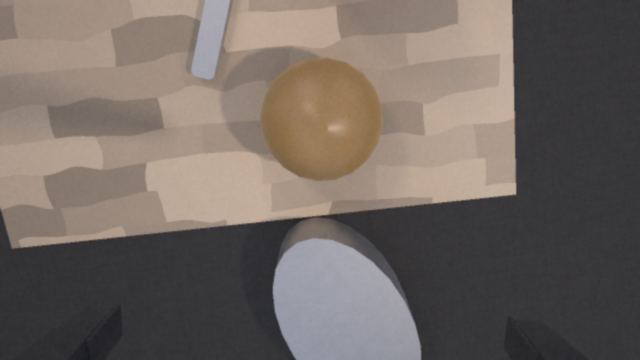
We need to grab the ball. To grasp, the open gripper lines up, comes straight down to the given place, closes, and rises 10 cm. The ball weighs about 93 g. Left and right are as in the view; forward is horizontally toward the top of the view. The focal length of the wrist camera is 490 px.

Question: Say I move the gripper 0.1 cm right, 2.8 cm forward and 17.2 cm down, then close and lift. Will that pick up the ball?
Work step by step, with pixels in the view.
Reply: Open fingertips: (242, 116) and (400, 121)
Their height above the table: 2.8 cm
Way in: clear.
The fingers overlap it by 3.8 cm from their tips.
Width at the pads: 6.7 cm
Once gripped, the pads press on it head-on.
Weight: about 93 g
Center of mass: (321, 120), 0.2 cm horizontally from the middle of where it's gripped
The pads can hold that.
Answer: Yes.

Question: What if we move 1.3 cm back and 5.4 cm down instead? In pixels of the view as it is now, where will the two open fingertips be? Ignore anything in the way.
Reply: (188, 272) and (445, 280)

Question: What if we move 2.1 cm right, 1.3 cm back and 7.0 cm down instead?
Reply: (254, 256) and (490, 263)
